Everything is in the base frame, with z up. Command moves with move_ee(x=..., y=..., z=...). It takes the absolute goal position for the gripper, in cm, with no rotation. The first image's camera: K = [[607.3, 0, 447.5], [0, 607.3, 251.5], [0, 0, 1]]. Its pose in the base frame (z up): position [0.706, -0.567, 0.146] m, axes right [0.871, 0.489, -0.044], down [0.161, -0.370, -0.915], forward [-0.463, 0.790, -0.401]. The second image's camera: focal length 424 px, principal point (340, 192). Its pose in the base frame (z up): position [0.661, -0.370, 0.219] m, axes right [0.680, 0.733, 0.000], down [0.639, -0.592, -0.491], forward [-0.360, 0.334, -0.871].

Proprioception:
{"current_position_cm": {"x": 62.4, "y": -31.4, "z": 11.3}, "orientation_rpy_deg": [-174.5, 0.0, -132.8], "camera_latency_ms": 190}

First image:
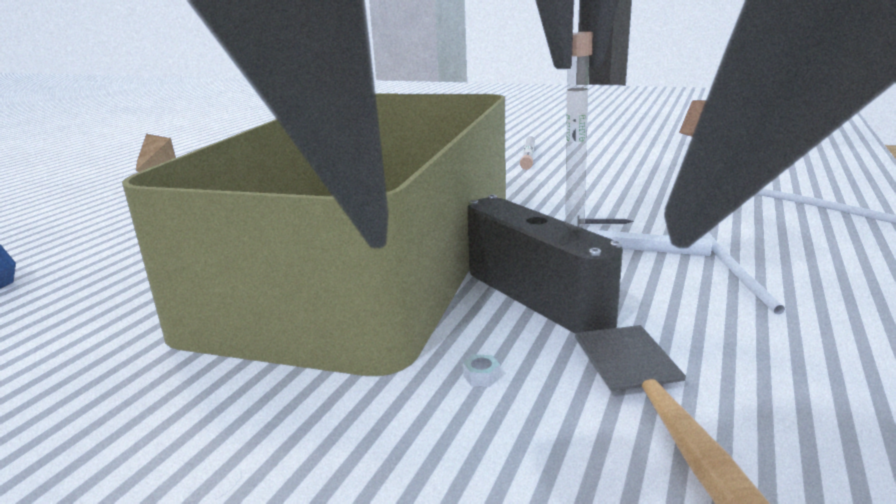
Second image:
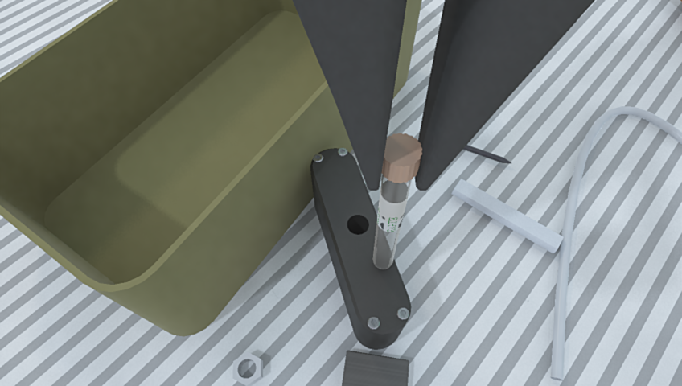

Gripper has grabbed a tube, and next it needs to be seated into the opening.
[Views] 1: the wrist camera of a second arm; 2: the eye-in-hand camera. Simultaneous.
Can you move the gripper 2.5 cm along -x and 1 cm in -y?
move_ee(x=59.9, y=-32.4, z=11.3)
